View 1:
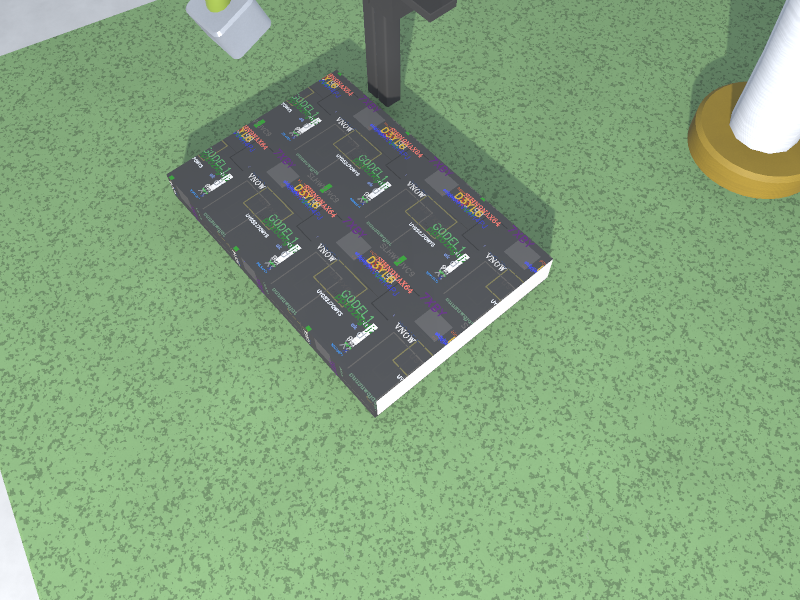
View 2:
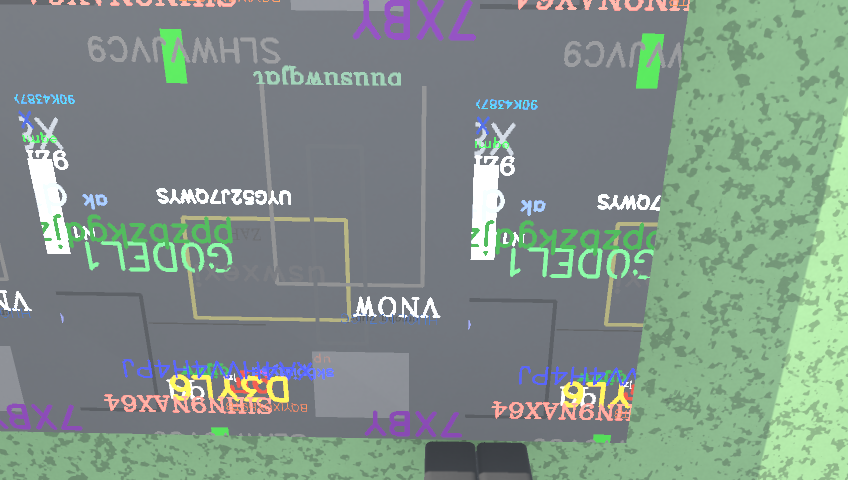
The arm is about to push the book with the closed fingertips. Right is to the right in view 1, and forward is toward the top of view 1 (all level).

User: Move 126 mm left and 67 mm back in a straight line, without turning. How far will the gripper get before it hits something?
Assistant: About 15 mm
